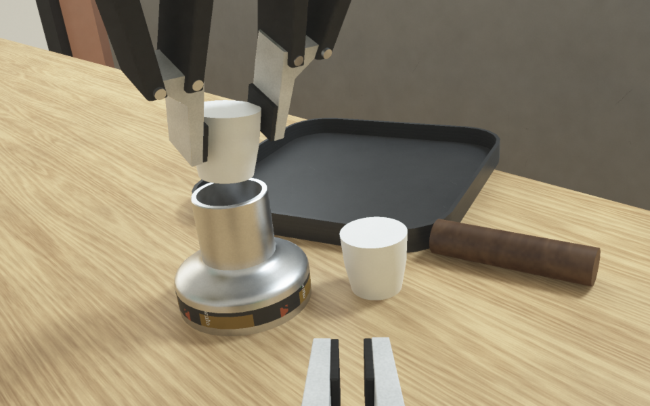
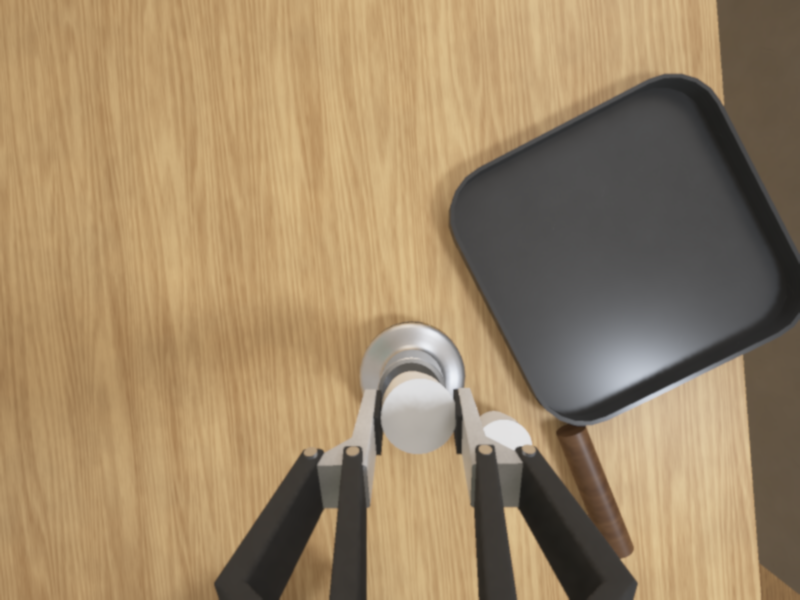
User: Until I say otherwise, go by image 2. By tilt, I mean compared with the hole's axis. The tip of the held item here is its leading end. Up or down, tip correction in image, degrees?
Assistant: Down 2°

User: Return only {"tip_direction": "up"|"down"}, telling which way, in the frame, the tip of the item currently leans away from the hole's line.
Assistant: {"tip_direction": "up"}

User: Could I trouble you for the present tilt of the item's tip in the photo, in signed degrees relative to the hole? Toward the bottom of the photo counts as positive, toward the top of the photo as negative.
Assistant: -2°

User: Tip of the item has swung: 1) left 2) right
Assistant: 1

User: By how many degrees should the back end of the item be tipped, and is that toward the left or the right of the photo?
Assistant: 7°, toward the left.

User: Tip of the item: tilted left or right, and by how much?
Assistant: Left by 7°
